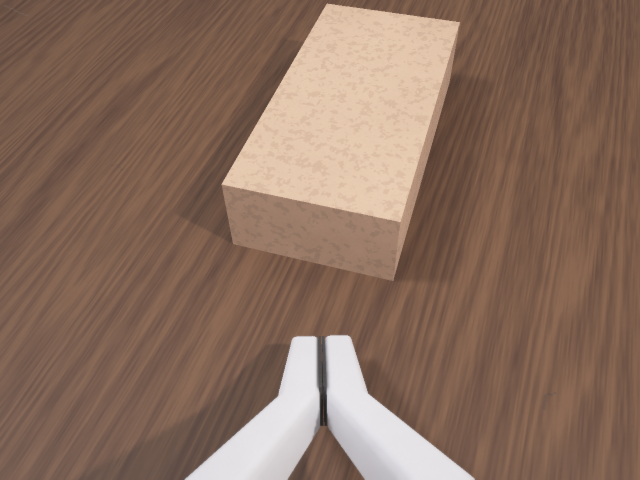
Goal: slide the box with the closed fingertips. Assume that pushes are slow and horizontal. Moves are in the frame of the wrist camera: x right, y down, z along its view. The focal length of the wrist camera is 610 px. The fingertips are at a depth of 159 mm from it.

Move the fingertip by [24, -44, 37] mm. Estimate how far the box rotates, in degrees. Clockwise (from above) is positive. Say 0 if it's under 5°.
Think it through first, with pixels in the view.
The push goes from [321, 353] to [397, 195].
In the view, it goes mostly up.
The center of mass is at [355, 124]. Projected to the push's height, it's at [355, 136].
The push's line passes right of the center of mass.
Pushing up, right of the center of mass, turns it counterclockwise.
Answer: -16

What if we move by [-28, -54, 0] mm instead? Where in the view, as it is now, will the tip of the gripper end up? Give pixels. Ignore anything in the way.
[213, 145]
